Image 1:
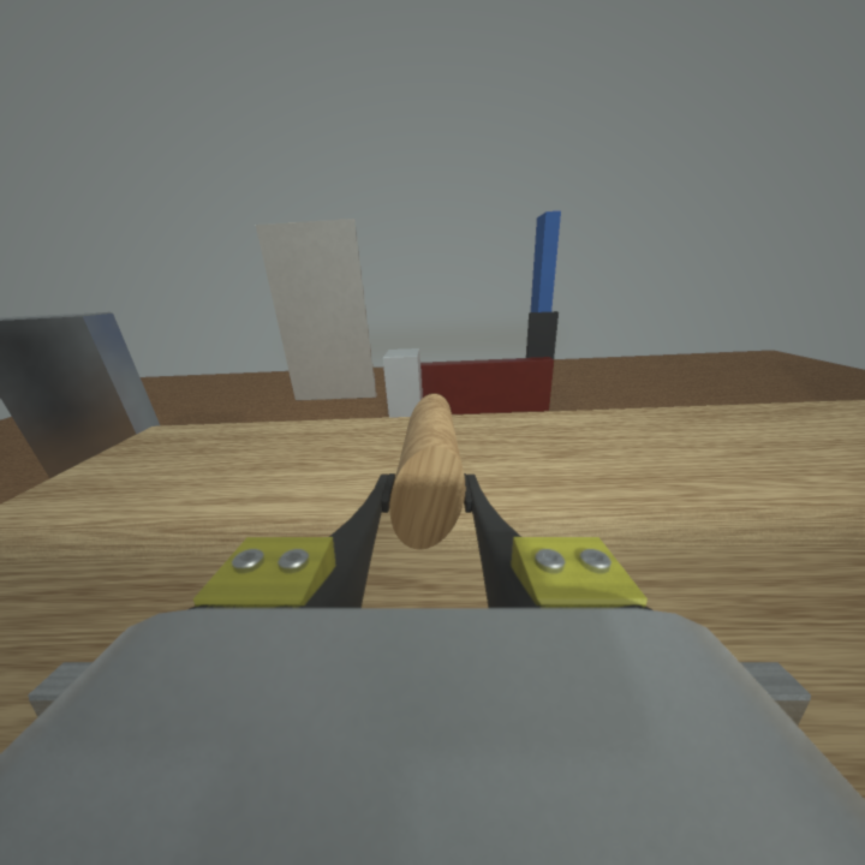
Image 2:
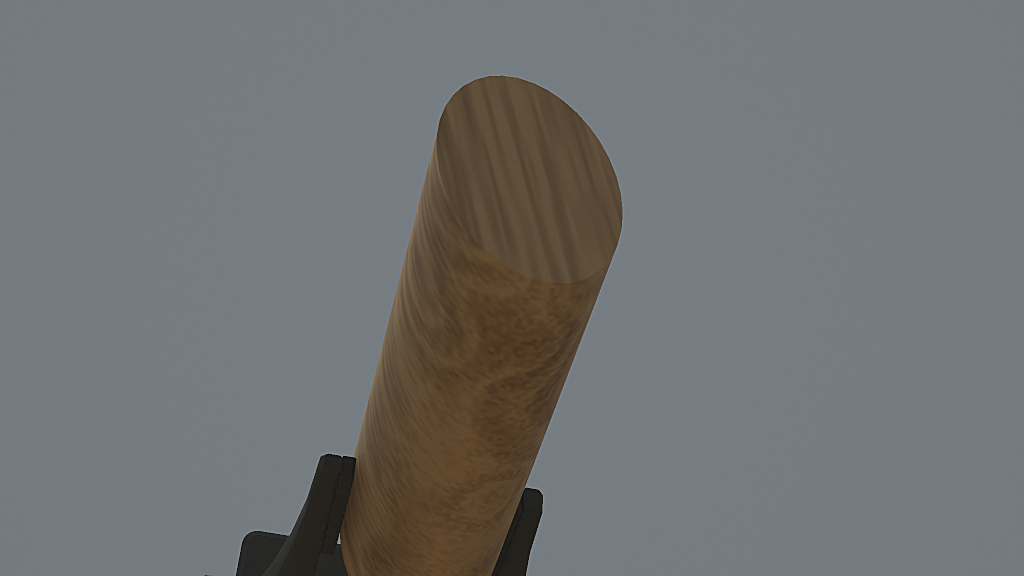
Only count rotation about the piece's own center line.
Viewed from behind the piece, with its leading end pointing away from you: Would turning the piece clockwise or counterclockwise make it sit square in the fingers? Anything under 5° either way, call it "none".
counterclockwise
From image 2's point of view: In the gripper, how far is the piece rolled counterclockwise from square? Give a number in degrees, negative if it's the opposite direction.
13
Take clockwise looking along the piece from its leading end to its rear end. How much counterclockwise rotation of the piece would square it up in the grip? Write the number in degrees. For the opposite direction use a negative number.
-13
